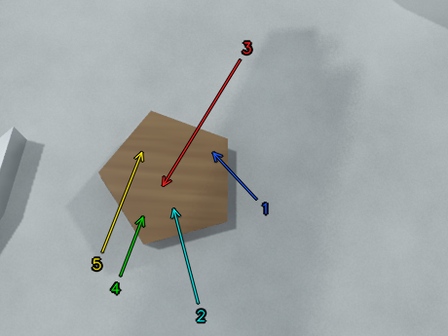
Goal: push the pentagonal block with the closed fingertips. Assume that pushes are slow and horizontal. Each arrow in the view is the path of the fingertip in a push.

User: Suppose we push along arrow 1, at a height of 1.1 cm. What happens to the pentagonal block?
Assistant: It slides, and turns counterclockwise by about 25° (seen from above).
